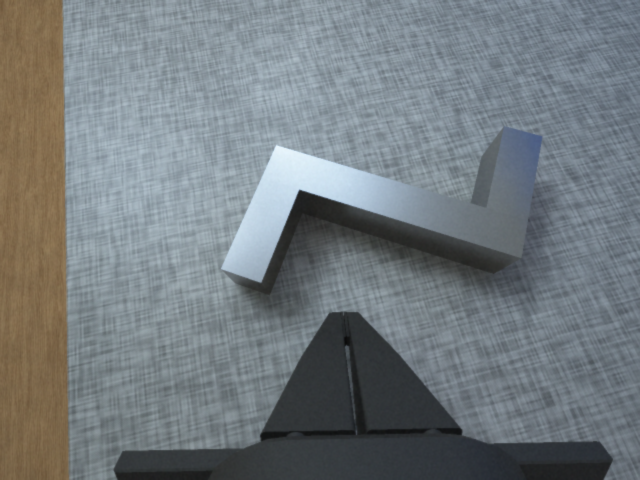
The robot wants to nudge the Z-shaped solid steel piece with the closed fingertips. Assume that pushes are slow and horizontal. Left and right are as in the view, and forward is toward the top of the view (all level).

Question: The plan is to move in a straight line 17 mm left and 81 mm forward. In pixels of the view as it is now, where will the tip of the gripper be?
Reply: (308, 161)

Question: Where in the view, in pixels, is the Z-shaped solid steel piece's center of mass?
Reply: (386, 210)

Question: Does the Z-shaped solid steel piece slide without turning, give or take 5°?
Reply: No.
